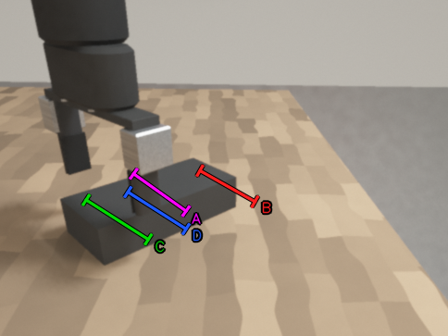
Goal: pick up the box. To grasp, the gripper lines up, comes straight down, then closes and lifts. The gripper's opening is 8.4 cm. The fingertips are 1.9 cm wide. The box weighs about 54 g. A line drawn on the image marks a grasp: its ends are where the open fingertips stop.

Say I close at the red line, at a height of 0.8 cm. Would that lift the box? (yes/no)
no
